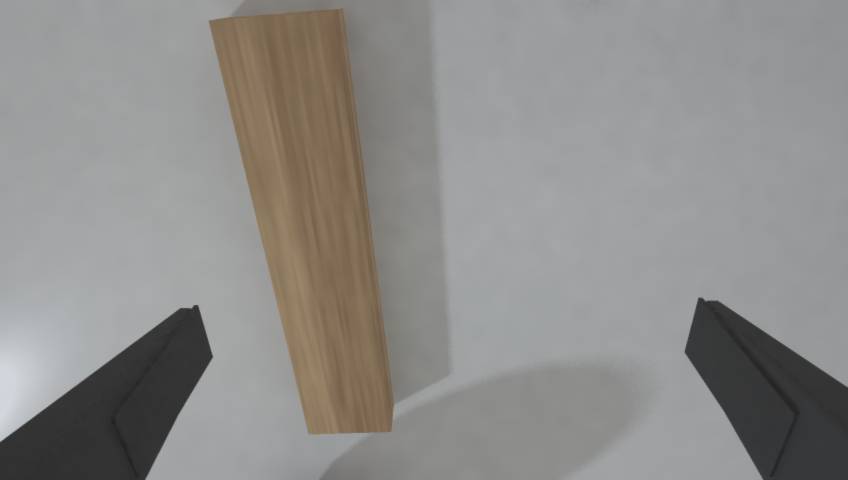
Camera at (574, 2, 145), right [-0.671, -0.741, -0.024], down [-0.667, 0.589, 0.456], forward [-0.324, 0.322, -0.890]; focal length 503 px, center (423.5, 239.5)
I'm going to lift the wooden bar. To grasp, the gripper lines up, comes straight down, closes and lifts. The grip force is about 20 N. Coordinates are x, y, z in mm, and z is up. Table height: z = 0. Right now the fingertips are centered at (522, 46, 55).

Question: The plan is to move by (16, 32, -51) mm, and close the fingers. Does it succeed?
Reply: Yes
